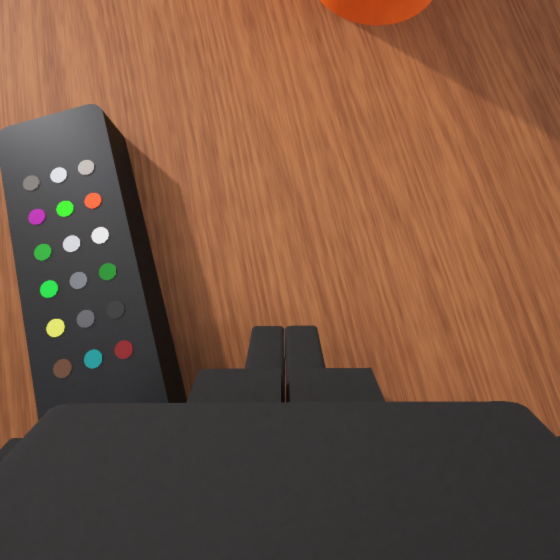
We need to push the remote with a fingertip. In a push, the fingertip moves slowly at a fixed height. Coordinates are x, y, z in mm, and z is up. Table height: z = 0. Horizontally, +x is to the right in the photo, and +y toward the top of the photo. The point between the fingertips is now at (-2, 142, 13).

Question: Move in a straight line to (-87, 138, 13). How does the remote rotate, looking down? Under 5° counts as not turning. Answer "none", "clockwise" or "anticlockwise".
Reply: clockwise

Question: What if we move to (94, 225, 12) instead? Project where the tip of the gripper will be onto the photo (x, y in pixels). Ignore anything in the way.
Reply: (497, 160)
